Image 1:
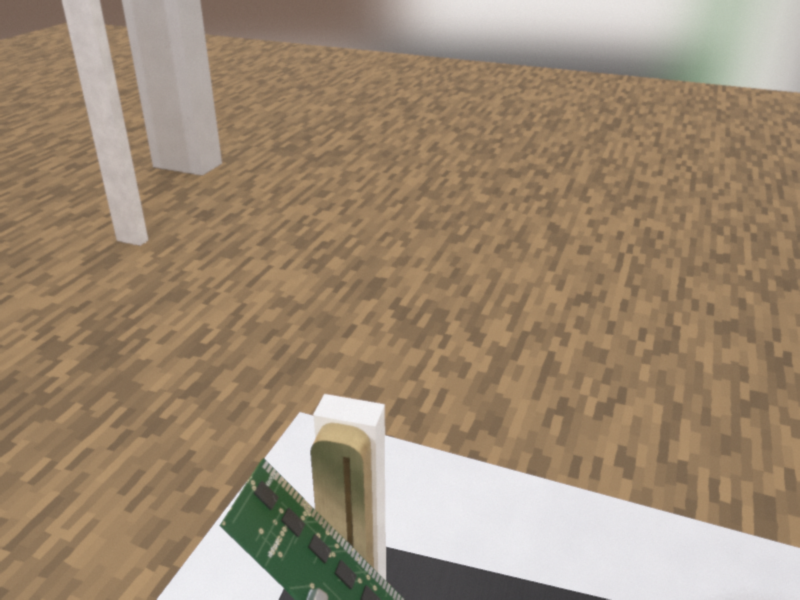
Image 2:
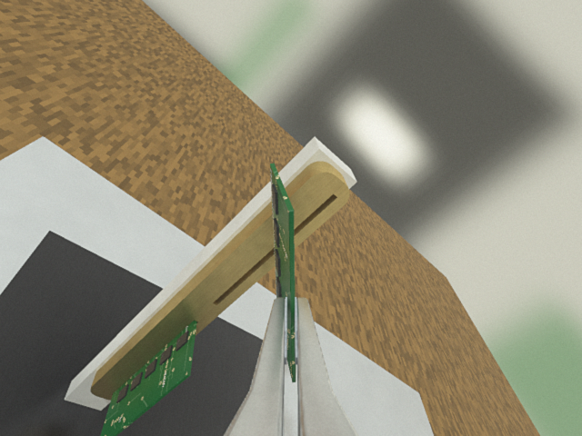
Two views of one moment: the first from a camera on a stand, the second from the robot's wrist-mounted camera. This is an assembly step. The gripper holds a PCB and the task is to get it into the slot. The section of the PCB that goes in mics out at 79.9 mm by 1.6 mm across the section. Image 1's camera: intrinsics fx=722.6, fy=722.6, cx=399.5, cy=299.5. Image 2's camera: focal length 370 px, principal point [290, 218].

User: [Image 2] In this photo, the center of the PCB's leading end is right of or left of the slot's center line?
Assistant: Right
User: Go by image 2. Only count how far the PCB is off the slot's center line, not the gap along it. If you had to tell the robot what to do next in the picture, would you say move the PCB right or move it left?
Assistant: I'd say move it left.
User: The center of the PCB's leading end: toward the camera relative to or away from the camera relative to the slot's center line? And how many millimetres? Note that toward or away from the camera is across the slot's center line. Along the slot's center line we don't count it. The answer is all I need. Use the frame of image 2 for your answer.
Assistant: Toward, 7.3 mm
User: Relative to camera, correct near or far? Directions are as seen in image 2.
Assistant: Far
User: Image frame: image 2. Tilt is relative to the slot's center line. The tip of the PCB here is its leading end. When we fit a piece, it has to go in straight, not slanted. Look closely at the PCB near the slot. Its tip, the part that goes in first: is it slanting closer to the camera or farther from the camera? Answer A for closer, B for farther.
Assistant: B
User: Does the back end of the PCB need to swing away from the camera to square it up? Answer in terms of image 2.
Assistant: Yes
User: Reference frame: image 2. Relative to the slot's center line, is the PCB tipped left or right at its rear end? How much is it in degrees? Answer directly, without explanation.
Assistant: Right, 6°
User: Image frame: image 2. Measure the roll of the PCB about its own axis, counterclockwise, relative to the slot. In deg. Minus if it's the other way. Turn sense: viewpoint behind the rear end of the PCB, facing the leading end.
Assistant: 44
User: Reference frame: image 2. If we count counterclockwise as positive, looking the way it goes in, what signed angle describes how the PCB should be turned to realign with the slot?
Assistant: -44°
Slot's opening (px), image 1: [349, 533]
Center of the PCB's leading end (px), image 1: [335, 531]
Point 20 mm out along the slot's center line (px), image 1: [333, 575]
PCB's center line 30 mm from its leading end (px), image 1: [309, 593]
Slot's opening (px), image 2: [269, 254]
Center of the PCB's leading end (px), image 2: [275, 250]
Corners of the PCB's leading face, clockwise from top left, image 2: [270, 167], [274, 167], [280, 314], [277, 315]
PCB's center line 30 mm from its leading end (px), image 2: [289, 299]
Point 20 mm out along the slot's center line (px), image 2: [272, 286]
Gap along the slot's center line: 6.3 mm
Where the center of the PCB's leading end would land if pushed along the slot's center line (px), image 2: [274, 241]
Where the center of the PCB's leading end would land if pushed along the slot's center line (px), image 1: [341, 519]
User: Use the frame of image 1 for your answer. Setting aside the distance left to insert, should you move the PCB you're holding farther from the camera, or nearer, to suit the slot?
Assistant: Farther
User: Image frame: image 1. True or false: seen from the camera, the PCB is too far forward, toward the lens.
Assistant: True
